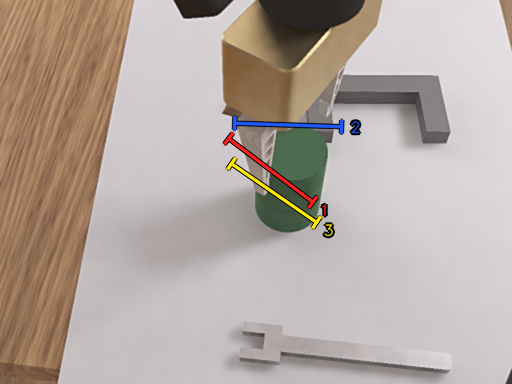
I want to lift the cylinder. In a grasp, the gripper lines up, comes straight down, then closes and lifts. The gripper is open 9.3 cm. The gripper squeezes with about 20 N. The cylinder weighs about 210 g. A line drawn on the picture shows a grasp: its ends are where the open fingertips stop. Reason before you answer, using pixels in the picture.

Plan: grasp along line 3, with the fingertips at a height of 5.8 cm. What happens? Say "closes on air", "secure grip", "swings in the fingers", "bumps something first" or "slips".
Open fingertips: (231, 163) and (316, 222)
Way in: clear.
The fingers overlap it by 2.4 cm from their tips.
They meet a corner or a slope.
That's too steep for friction to hold.
Answer: slips
